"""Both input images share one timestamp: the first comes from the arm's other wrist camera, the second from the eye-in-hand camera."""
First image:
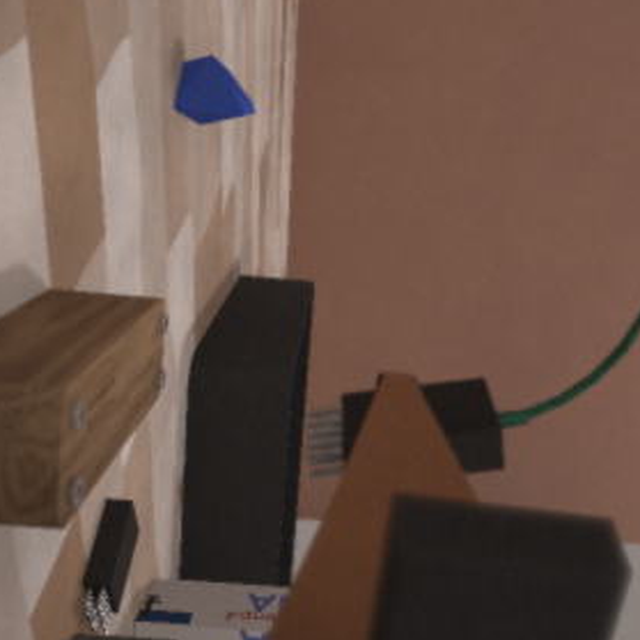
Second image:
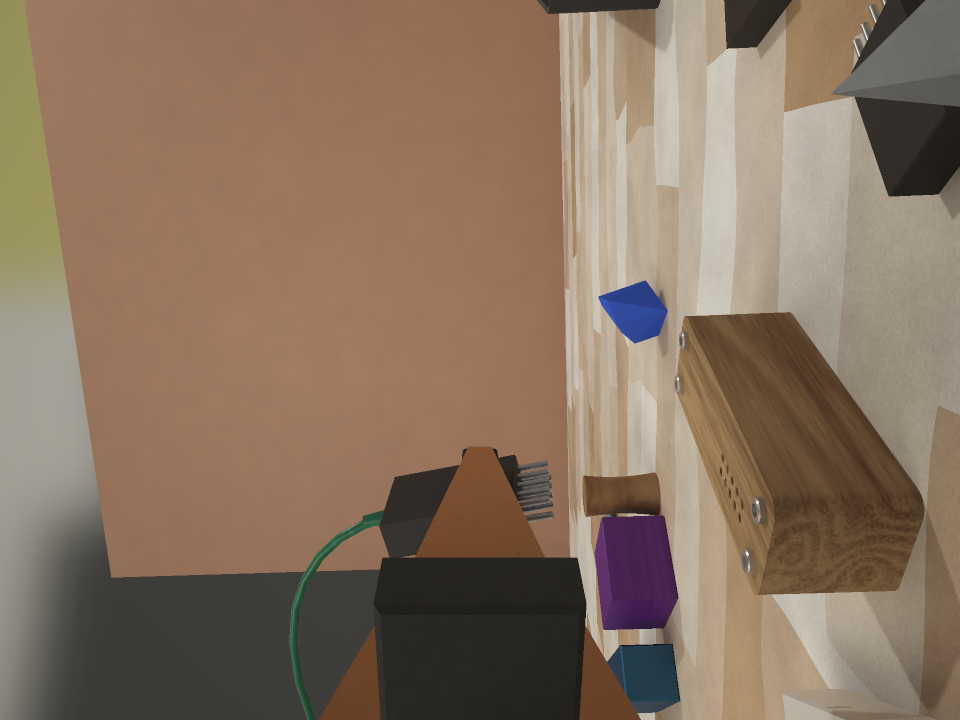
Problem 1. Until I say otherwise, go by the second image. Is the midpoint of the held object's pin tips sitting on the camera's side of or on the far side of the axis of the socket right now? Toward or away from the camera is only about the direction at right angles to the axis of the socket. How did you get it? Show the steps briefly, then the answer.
The second image: leading end at (550, 487), socket at (730, 487)
The first image: leading end at (308, 443), socket at (102, 402)
Let g be the gap along the axis, d the offset away from the second image's camera, and s the offset downward in the second image
s ≈ -1.1 mm
In the second image it looks 34.5 mm out along the axis: 0.96 g + 0.28 d = 34.5
In the first image it looks 4.3 mm across the axis (down is positive): -0.88 d - 0.47 s = 4.3
Solving: g = 37.2 mm, d = -4.3 mm
Final answer: camera's side
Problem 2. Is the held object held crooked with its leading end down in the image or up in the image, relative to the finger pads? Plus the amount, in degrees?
14° up
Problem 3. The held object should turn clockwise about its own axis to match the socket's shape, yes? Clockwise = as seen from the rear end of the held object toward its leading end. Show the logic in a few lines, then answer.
Across its leading end, its midline runs from (548, 477) to (553, 497)
Matched to the socket, that would run from (548, 479) to (552, 496)
So it's rolled about 11° counterclockwise
Final answer: yes
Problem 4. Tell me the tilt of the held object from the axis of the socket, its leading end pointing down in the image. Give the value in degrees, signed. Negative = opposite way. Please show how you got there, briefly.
Leading end at (550, 487)
30 mm back along its center line: (408, 513)
If it were straight, that would be at (402, 492)
The difference has a component of 21.0 px down in the image
At about 4.96 px/mm, that's 21.0 / 4.96 = 4.2 mm
Its rear end leans asin(4.2 / 30) = 8° that way, so its leading end points up in the image
Final answer: -8
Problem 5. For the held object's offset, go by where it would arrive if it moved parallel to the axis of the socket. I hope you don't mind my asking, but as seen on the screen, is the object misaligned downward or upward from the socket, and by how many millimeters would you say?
Upward, 1.1 mm
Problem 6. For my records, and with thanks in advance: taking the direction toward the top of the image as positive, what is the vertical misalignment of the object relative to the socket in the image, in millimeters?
+1.1 mm
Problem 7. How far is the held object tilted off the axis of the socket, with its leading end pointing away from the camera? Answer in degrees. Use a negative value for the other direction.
-8
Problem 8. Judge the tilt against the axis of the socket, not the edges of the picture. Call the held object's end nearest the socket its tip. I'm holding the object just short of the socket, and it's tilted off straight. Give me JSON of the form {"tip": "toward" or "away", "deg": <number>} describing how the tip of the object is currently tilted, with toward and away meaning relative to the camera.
{"tip": "toward", "deg": 8}
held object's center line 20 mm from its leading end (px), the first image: (419, 429)
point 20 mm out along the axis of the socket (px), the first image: (215, 411)
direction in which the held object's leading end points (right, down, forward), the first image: [-0.99, 0.11, -0.02]
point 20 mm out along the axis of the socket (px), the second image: (632, 490)
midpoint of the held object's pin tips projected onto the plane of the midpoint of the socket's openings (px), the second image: (736, 481)
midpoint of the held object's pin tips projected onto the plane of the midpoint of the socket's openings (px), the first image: (97, 426)
